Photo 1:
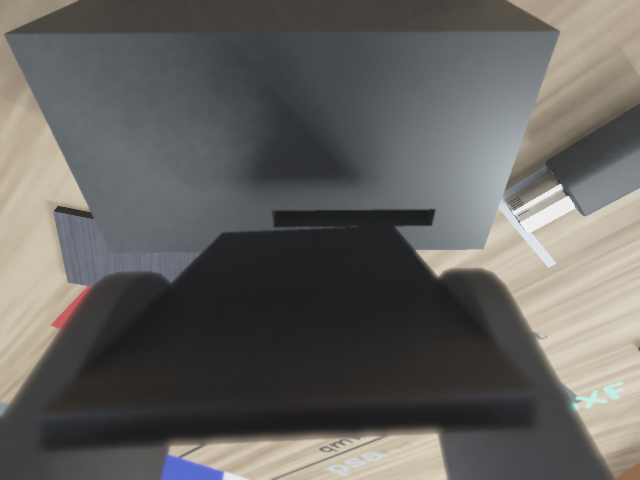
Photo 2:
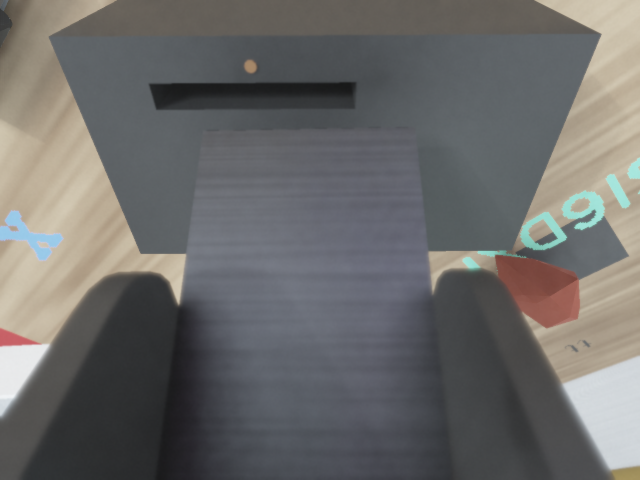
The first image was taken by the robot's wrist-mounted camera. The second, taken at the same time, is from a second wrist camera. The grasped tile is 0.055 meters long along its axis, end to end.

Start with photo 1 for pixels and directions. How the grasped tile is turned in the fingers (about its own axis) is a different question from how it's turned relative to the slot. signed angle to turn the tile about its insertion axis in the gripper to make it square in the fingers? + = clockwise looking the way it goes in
+2°
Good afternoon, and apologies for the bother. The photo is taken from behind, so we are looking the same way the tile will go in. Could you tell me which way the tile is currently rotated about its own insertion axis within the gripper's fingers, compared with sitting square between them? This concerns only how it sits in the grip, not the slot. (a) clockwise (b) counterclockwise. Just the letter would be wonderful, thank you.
b
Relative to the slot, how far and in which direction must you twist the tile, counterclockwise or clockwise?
Twist it 2° clockwise.
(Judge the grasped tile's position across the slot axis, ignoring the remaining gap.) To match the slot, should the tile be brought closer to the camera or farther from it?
Farther
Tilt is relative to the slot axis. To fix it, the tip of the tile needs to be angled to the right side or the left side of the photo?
It needs to be angled to the right side.
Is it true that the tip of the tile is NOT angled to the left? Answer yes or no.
no
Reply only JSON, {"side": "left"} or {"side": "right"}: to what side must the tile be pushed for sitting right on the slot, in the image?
{"side": "right"}
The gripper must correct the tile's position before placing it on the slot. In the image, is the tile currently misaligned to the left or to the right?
To the left
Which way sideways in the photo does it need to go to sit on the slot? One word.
right
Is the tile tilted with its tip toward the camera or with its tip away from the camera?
It's tilted 27° with its tip away from the camera.
